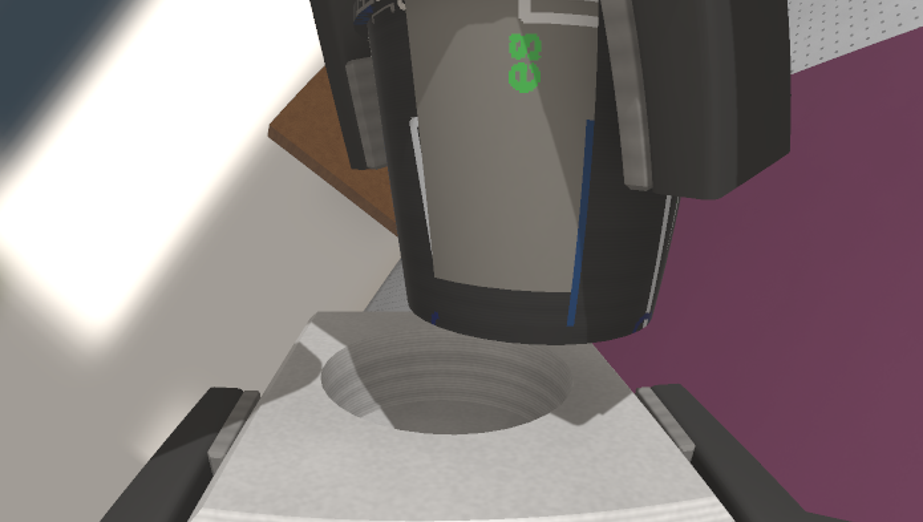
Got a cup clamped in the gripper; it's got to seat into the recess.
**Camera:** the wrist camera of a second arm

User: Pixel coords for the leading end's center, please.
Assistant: (530, 300)
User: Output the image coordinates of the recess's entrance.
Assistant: (447, 369)
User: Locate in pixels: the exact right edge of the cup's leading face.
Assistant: (647, 304)
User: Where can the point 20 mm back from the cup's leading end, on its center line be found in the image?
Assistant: (536, 133)
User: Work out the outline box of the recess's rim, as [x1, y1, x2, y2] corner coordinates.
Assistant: [320, 328, 572, 434]
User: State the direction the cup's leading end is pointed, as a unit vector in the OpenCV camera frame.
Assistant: [0.00, 0.97, 0.25]
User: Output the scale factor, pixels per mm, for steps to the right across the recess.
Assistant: 7.3
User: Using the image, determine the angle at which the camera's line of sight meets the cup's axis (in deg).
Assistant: 74
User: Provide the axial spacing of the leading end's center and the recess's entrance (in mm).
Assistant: 11.4
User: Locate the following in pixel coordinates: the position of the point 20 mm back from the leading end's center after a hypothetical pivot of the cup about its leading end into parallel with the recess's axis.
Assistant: (536, 133)
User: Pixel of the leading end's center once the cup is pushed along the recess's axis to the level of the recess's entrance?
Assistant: (524, 385)
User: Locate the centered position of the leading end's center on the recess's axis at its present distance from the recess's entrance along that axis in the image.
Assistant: (448, 289)
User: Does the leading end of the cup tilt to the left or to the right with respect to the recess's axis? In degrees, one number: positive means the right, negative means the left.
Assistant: 0
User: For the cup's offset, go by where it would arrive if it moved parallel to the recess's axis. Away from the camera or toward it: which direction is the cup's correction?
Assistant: Away from the camera.
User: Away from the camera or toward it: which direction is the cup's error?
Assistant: Toward the camera.
